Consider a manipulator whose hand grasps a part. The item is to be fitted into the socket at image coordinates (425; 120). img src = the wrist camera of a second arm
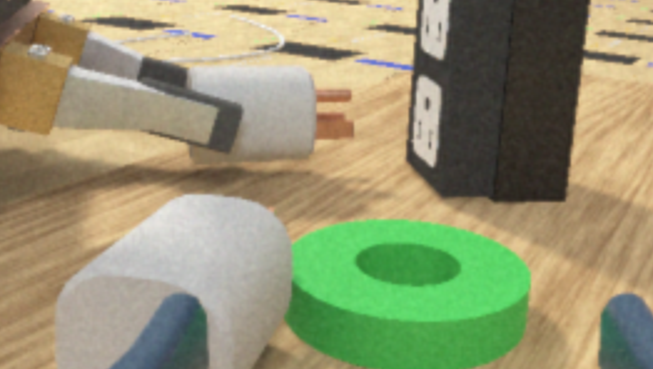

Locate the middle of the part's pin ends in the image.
(349, 111)

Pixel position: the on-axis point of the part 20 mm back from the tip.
(293, 112)

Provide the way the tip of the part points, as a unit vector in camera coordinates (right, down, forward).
[0.95, -0.02, 0.33]

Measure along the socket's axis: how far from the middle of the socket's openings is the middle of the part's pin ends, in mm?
24 mm

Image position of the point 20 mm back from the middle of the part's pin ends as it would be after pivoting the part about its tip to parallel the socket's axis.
(293, 110)

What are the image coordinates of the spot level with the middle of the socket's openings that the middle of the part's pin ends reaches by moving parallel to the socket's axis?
(413, 111)

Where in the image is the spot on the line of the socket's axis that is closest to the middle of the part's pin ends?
(359, 120)

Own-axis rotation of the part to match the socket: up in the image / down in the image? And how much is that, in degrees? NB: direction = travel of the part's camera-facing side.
1° down

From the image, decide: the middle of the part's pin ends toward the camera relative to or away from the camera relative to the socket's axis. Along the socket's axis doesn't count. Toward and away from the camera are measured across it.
Away

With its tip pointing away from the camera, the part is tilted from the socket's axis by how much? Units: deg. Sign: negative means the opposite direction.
2

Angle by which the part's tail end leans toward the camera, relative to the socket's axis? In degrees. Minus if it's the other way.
2
